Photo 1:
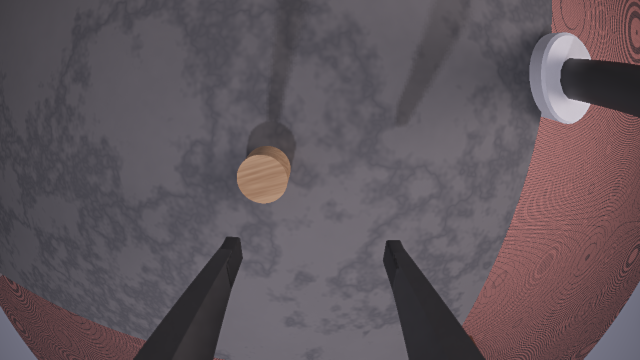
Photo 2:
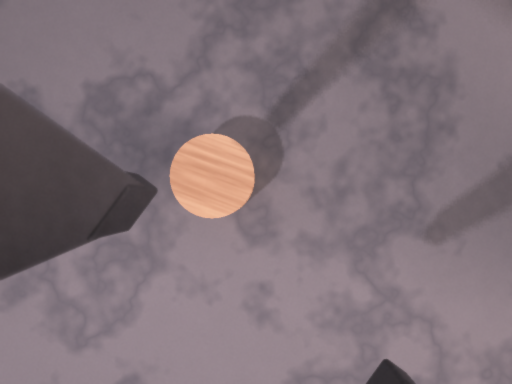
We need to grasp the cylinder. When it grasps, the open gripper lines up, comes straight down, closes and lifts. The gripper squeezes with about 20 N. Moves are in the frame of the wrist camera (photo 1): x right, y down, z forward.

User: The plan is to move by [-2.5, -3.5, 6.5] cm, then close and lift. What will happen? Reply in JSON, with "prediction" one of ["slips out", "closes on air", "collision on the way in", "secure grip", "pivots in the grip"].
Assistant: {"prediction": "secure grip"}

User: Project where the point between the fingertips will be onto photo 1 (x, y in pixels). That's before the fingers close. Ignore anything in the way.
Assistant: [282, 187]

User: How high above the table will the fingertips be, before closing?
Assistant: 1.3 cm
